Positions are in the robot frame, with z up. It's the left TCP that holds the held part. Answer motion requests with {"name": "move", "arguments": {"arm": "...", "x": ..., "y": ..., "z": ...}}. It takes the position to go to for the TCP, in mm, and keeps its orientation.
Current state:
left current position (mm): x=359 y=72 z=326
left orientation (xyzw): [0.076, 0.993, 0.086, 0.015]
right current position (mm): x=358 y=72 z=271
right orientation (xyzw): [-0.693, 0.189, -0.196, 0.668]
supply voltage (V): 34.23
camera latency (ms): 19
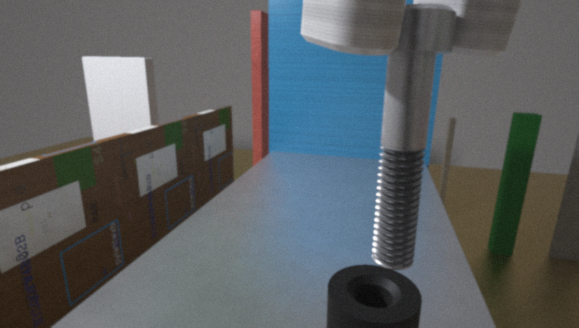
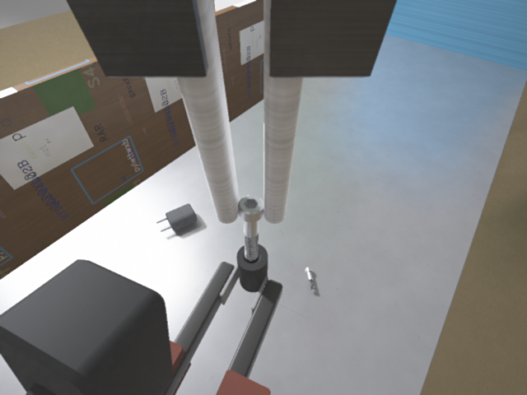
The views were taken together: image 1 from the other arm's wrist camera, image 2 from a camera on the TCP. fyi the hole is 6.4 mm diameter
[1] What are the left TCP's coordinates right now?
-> x=359 y=72 z=326

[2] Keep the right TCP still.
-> {"name": "move", "arguments": {"arm": "right", "x": 358, "y": 72, "z": 271}}
